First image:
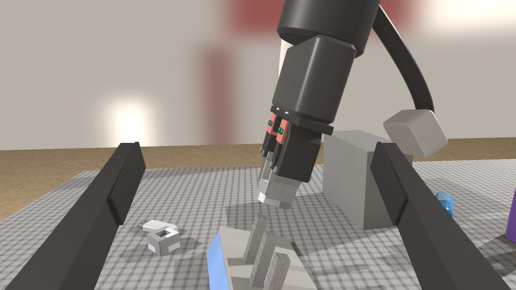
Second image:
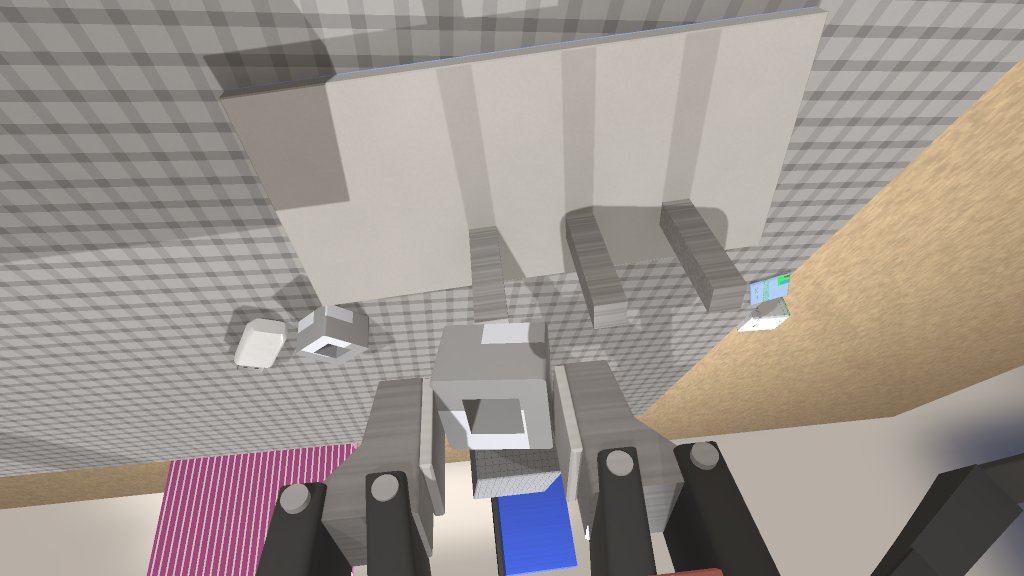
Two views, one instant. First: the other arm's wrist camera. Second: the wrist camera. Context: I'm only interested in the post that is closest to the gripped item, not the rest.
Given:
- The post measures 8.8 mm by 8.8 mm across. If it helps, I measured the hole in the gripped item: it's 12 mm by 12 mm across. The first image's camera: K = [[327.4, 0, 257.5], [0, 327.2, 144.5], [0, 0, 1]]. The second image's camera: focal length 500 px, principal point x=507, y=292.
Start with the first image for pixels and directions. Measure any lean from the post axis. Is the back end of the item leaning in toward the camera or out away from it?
away
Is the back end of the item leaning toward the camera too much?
No
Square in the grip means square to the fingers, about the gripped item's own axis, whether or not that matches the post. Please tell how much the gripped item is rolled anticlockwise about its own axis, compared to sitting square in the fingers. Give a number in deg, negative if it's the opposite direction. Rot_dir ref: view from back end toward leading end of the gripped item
+5
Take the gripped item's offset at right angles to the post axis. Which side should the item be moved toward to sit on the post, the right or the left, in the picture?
left
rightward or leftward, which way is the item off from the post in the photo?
rightward
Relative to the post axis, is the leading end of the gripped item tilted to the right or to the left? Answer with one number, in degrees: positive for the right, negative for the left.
-1
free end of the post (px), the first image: x=262, y=216
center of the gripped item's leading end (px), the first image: x=271, y=203
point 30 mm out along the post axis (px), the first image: x=272, y=183
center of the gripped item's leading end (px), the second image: x=501, y=359
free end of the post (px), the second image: x=493, y=332
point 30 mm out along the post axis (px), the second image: x=503, y=430
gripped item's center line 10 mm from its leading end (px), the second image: x=497, y=392
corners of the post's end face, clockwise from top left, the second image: x=474, y=322, x=508, y=318, x=511, y=340, x=479, y=345
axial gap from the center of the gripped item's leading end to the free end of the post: 13.1 mm
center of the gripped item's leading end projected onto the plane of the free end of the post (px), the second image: x=496, y=320
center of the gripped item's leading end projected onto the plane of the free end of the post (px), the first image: x=267, y=217
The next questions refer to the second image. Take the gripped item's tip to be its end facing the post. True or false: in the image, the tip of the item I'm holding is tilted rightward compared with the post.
True
